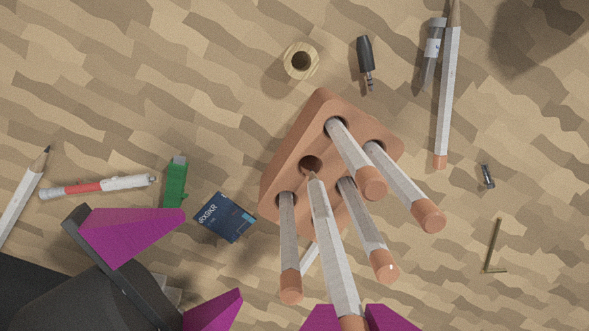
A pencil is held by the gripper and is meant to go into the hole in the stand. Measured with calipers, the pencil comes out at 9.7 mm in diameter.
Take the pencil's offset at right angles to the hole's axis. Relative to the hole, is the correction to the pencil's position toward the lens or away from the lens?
Toward the lens
